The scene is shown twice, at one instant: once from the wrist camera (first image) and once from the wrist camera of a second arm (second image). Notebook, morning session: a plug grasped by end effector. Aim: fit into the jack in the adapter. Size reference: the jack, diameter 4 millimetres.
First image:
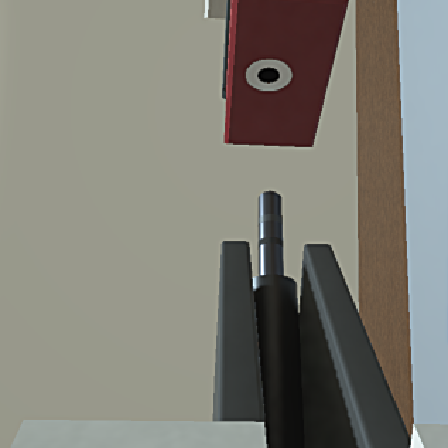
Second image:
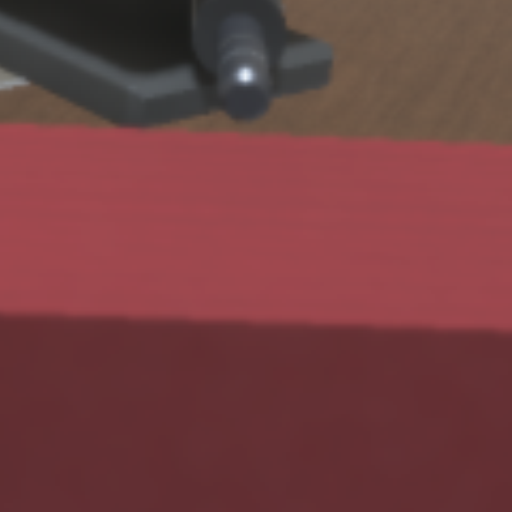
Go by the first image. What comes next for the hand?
It's lined up and straight, so slide it straight in.
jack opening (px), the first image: [268, 75]
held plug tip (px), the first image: [269, 195]
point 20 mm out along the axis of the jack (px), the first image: [270, 169]
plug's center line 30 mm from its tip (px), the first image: [273, 418]
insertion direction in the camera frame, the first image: [-0.01, -0.76, 0.65]
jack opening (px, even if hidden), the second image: [260, 261]
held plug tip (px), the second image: [245, 99]
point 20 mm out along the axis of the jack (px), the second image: [247, 126]
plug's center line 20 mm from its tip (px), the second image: [237, 12]
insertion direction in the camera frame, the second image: [0.06, 0.18, -0.98]
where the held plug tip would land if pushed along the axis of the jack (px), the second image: [260, 258]
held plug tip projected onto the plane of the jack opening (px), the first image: [267, 75]
